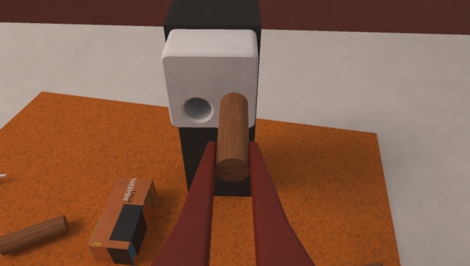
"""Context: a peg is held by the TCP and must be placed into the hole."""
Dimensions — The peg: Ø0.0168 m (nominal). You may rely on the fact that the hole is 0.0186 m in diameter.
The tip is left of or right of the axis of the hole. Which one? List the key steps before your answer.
Tip at [234, 104], hole at [197, 110]
Gap along the axis ≈ 14.2 mm
Pushed straight in, it lands at [234, 90]
Its miss has a component of 34.8 px right
Scale that way ≈ 1.54 px/mm
Offset = 34.8 / 1.54 = 22.6 mm
So: right
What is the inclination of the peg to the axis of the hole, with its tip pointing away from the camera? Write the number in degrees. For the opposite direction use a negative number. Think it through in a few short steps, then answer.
Tip at [234, 104]
50 mm back along its center line: [232, 165]
If it were straight, that would be at [232, 165]
The difference has a component of 0.0 px towards the camera
At about 1.39 px/mm, that's 0.0 / 1.39 = 0.0 mm
Its back end leans asin(0.0 / 50) = 0° that way
So: 0
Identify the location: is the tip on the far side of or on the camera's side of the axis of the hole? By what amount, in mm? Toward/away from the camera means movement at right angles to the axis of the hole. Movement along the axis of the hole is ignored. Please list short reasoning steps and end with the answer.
Tip at [234, 104], hole at [197, 110]
Gap along the axis ≈ 14.2 mm
Pushed straight in, it lands at [234, 90]
Its miss has a component of 23.6 px towards the camera
Scale that way ≈ 1.24 px/mm
Offset = 23.6 / 1.24 = 19.0 mm
So: camera's side, 19.0 mm
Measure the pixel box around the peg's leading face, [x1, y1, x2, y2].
[220, 92, 247, 114]
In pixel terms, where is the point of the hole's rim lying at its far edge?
[196, 121]
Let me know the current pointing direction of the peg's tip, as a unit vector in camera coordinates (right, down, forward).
[0.02, -0.67, 0.74]
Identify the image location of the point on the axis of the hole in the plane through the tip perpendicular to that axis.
[195, 124]
